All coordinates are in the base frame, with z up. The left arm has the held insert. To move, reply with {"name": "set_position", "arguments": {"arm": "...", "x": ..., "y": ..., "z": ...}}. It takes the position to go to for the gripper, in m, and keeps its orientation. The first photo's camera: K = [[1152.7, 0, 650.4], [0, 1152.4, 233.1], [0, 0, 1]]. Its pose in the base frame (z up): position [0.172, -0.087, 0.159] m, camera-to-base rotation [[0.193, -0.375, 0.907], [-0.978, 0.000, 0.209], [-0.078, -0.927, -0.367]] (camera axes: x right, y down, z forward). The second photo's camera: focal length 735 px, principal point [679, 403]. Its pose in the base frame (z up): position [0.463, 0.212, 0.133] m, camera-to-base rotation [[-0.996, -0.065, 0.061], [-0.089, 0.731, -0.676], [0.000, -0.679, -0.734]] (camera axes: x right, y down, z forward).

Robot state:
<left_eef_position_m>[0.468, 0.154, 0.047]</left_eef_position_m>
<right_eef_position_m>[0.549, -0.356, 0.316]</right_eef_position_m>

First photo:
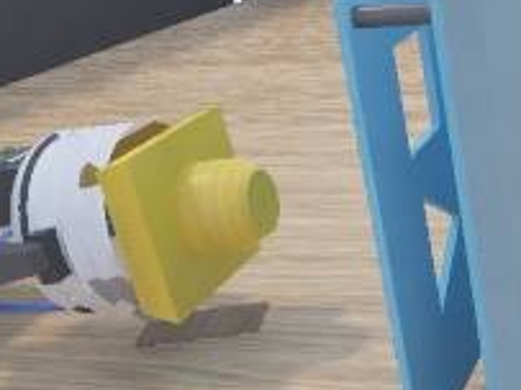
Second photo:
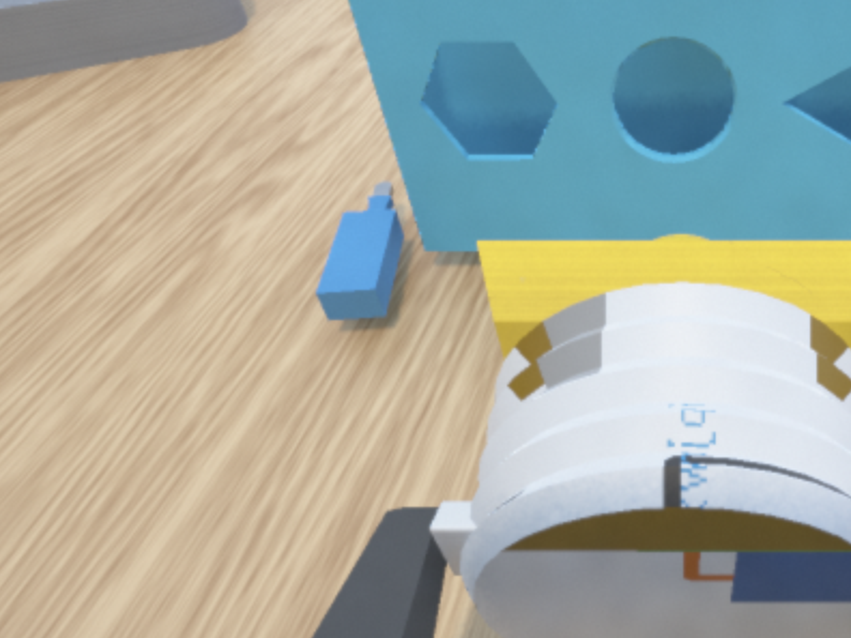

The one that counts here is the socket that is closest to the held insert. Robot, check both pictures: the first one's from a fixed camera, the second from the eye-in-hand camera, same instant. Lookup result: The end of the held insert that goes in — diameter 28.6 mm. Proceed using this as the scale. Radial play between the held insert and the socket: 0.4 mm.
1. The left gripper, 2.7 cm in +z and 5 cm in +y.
{"name": "set_position", "arguments": {"arm": "left", "x": 0.468, "y": 0.204, "z": 0.074}}
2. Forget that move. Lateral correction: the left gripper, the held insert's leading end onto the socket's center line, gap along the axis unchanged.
{"name": "set_position", "arguments": {"arm": "left", "x": 0.469, "y": 0.154, "z": 0.049}}
